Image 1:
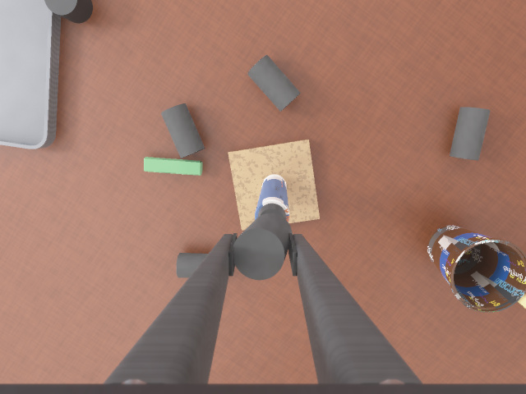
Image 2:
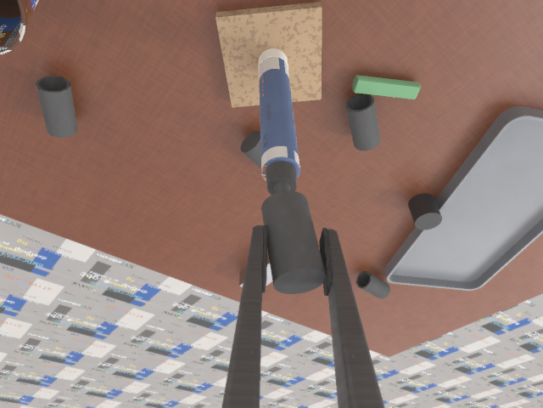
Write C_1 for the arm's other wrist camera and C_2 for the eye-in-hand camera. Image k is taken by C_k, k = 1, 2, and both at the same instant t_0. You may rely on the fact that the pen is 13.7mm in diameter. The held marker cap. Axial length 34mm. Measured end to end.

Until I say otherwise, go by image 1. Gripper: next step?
Swing the held marker cap's back end 7° to the right and 3° away from the viewer, pivoting on its leading end. Move the held marker cap 0.2 cm toward the viewer. Then push it straight on.
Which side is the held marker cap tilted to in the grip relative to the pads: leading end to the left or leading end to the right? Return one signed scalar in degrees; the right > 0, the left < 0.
+9
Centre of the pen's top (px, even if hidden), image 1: (271, 225)
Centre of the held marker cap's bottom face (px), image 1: (270, 234)
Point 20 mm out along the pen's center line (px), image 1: (270, 237)
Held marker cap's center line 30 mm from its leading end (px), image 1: (259, 251)
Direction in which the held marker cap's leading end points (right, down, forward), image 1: [0.15, -0.12, 0.98]
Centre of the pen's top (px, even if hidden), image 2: (282, 198)
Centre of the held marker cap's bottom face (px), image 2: (284, 205)
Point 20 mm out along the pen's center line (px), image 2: (285, 237)
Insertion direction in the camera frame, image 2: [-0.03, -0.74, 0.68]
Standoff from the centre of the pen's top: 0.6 cm
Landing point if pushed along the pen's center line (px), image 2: (283, 194)
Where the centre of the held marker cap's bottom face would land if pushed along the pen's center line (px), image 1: (271, 230)
